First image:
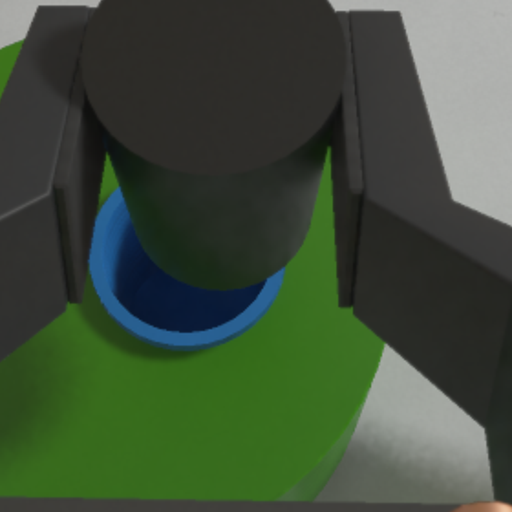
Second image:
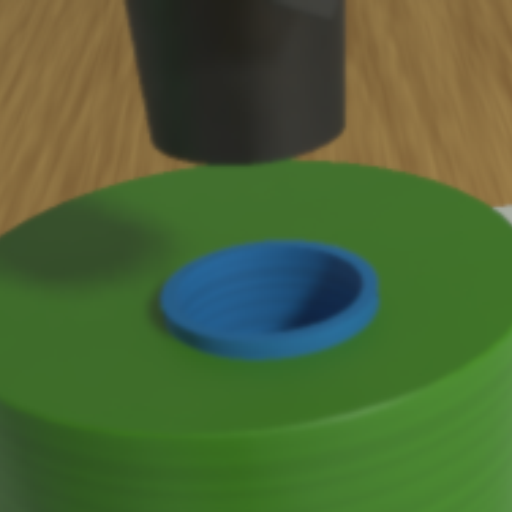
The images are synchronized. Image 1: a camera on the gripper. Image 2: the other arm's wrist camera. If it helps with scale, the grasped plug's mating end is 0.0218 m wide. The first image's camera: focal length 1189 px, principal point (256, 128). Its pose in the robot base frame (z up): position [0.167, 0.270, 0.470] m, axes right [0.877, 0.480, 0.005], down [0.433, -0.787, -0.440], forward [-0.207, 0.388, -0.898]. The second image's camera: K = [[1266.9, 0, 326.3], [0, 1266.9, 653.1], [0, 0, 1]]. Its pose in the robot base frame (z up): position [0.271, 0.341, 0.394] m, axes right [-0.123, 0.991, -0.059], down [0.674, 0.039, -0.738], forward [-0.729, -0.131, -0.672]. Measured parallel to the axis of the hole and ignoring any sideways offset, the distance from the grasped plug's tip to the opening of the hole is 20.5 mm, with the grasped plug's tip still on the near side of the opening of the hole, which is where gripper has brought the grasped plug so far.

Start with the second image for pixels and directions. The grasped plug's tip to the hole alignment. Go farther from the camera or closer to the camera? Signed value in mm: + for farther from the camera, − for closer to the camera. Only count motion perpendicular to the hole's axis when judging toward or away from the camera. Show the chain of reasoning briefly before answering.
The second image: lower end at (248, 127), hole at (269, 288)
The first image: lower end at (222, 203), hole at (187, 249)
Let g be the gap along the axis, d the offset away from the second image's camera, and s the offset to the right in the second image
s ≈ -0.6 mm
In the second image it looks 16.1 mm out along the axis: 0.9 g + 0.44 d = 16.1
In the first image it looks 4.5 mm across the axis (right is positive): -0.9 d + 0.43 s = 4.5
Solving: g = 20.5 mm, d = -5.3 mm
Answer: 5.3
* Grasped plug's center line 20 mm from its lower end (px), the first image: (218, 125)
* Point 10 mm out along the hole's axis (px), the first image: (183, 220)
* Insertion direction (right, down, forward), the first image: [-0.01, 0.44, 0.90]
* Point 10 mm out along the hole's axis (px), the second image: (261, 204)
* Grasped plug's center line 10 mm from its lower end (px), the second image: (238, 24)
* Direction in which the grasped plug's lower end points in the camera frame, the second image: [0.06, 0.74, 0.67]
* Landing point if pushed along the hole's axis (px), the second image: (266, 309)
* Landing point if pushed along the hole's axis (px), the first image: (225, 264)
